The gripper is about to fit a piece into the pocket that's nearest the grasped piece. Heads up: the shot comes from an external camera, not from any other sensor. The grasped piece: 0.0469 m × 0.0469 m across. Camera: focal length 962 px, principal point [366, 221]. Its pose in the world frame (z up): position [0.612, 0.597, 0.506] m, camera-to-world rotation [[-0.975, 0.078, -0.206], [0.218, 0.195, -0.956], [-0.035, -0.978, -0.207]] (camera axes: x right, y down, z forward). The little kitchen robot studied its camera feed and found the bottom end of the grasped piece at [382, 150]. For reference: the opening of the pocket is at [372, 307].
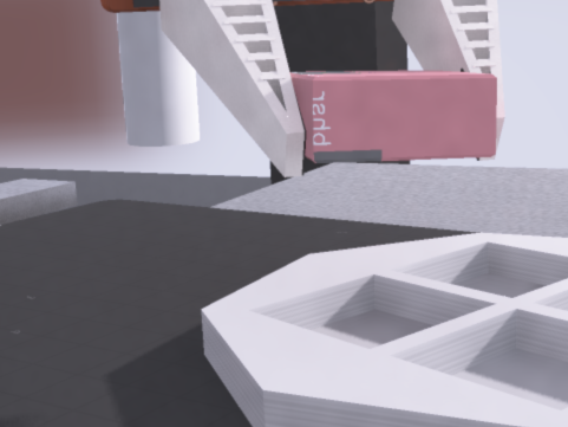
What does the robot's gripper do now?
Twist the piece 29° counterclockwise, as seen from its top. Shift the piece 4.3 mm left and 4.9 mm away from the camera. Then slide it straight in.

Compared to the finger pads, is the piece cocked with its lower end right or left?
left

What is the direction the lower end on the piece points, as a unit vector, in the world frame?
[0.03, 0.02, -1.00]

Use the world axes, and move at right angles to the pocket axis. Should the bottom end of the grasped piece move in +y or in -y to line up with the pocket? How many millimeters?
-y, 5.8 mm

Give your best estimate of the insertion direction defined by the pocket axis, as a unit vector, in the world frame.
[0.00, 0.00, -1.00]

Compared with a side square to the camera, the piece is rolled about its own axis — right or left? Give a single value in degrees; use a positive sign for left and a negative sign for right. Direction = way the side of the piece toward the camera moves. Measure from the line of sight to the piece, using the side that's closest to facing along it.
-15
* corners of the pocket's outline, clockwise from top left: [248, 310], [374, 274], [496, 303], [369, 349]
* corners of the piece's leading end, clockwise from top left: [286, 145], [435, 140], [491, 157], [316, 163]
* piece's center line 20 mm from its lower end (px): [382, 76]
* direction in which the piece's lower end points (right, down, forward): [0.01, 0.98, 0.18]
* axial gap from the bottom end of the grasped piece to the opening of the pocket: 45.4 mm
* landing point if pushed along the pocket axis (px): [387, 311]
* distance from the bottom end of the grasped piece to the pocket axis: 6.5 mm
